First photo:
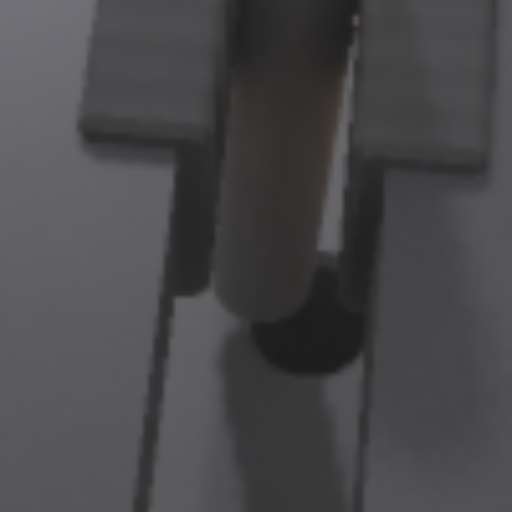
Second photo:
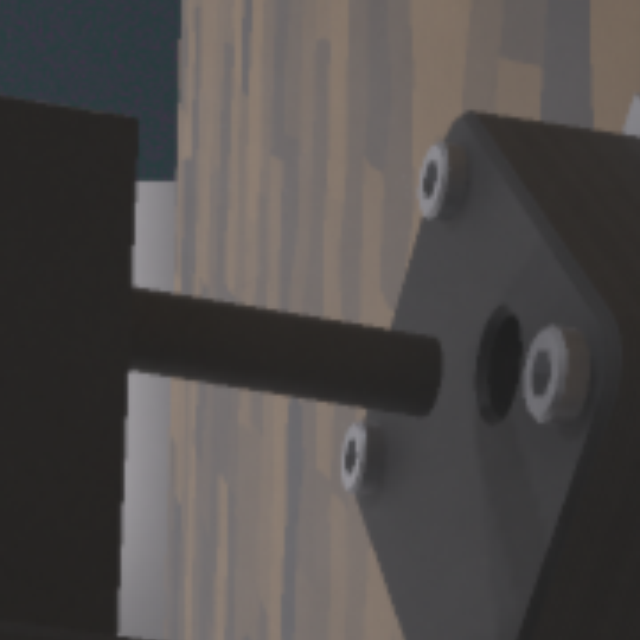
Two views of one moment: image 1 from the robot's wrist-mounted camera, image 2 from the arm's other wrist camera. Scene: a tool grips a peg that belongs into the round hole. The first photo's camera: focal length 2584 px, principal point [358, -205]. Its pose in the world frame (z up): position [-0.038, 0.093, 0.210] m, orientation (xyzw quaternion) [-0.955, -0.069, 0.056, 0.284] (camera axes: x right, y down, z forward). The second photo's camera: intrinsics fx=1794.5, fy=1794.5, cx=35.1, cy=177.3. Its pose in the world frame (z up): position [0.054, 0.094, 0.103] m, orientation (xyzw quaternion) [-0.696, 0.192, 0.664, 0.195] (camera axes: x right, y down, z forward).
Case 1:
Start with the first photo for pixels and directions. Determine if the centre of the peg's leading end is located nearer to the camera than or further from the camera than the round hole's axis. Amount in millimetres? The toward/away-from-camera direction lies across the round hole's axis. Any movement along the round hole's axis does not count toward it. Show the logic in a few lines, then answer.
The first photo: tip at [261, 276], round hole at [311, 315]
The second photo: tip at [427, 376], round hole at [497, 364]
Let g be the gap along the axis, d the offset away from the first photo's camera, and s the offset to the right in the first photo
s ≈ -3.1 mm
In the first photo it looks 1.9 mm out along the axis: 0.43 g + 0.9 d + 0.02 s = 1.9
In the second photo it looks 4.8 mm out along the axis: 0.94 g + 0.2 d - 0.29 s = 4.8
Solving: g = 4.1 mm, d = 0.2 mm
Answer: Further, 0.2 mm
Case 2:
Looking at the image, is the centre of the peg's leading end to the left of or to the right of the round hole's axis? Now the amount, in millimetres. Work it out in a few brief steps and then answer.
Tip at [261, 276], round hole at [311, 315]
Gap along the axis ≈ 4.1 mm
Pushed straight in, it lands at [259, 307]
Its miss has a component of 52.3 px to the left
Scale that way ≈ 16.77 px/mm
Offset = 52.3 / 16.77 = 3.1 mm
Answer: Left, 3.1 mm
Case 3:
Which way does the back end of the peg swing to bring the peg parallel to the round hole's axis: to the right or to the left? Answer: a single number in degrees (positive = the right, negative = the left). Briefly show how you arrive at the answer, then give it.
Tip at [261, 276]
20 mm back along its center line: [284, 102]
If it were straight, that would be at [273, 104]
The difference has a component of 11.5 px to the right
At about 19.15 px/mm, that's 11.5 / 19.15 = 0.6 mm
Its back end leans asin(0.6 / 20) = 2° that way, so its tip points to the left
Answer: -2
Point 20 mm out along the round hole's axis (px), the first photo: [328, 151]
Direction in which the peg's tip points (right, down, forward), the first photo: [-0.09, 0.60, 0.79]
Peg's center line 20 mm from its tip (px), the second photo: [157, 332]
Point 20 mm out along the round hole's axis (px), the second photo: [223, 326]
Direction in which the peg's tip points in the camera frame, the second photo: [0.98, 0.17, 0.12]
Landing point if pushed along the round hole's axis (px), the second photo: [481, 384]
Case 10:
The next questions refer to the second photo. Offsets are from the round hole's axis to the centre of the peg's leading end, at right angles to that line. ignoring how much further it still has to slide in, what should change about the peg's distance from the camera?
make it closer
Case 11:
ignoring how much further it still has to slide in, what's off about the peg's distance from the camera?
it's too far
